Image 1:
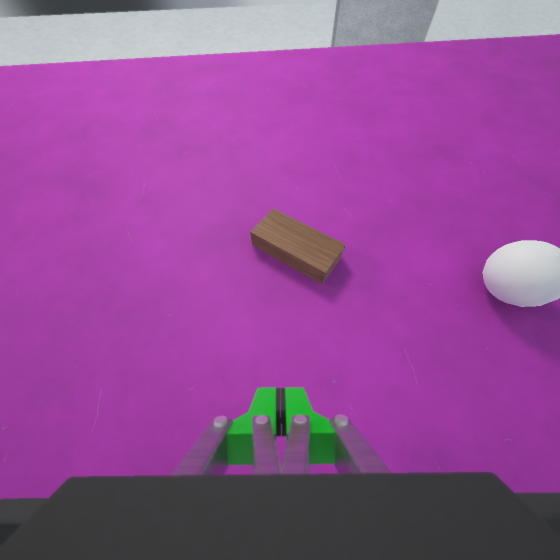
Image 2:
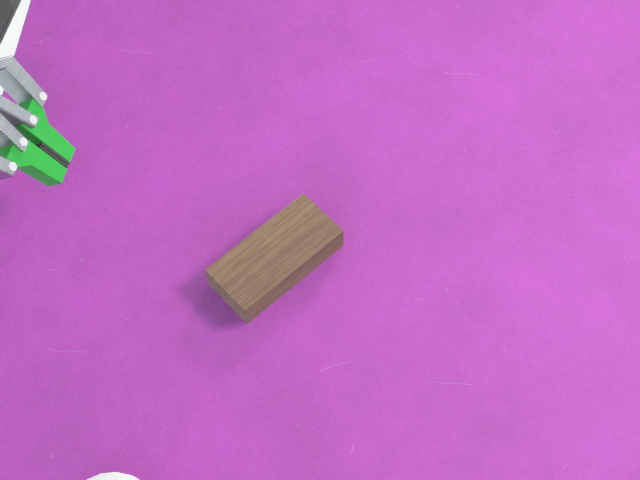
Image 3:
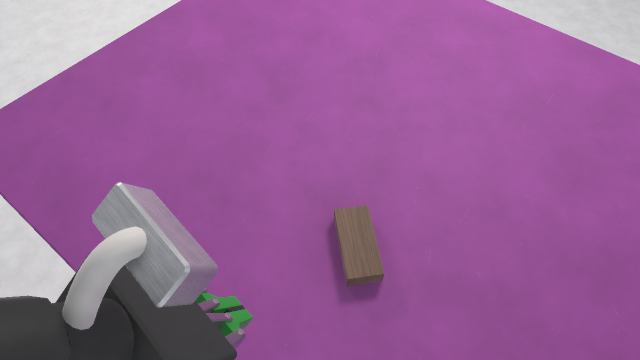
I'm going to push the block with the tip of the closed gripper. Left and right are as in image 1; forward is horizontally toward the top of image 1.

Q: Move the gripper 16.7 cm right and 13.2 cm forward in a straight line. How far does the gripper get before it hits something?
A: All the way
